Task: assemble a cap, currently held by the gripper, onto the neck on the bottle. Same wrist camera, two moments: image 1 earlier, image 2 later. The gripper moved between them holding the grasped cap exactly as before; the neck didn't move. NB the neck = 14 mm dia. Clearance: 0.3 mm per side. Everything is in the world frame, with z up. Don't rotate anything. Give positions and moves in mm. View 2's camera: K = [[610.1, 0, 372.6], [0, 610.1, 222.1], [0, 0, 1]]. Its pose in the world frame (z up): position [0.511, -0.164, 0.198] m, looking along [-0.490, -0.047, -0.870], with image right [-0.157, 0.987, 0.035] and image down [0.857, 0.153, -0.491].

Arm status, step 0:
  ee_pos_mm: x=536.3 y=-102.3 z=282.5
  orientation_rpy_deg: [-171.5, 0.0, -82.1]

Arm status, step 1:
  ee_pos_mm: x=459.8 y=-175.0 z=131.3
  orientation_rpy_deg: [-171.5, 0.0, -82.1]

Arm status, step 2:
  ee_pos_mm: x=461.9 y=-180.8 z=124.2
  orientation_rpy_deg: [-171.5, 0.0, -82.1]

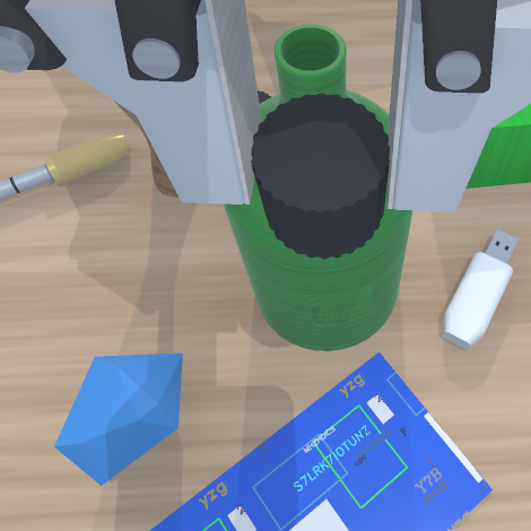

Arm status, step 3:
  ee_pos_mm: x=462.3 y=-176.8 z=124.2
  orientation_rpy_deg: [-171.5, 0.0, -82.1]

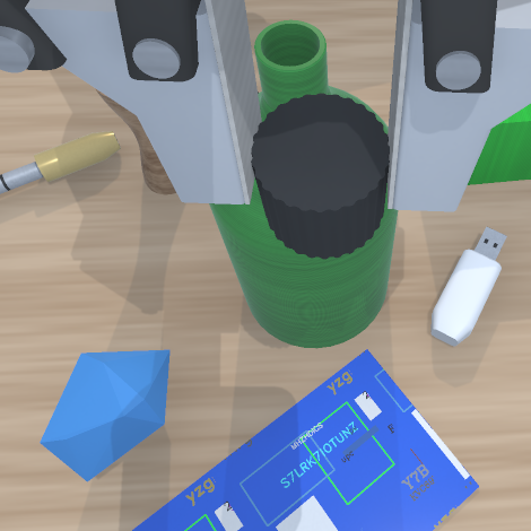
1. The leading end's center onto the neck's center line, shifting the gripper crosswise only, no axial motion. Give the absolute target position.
x=426.7 y=-190.8 z=124.2
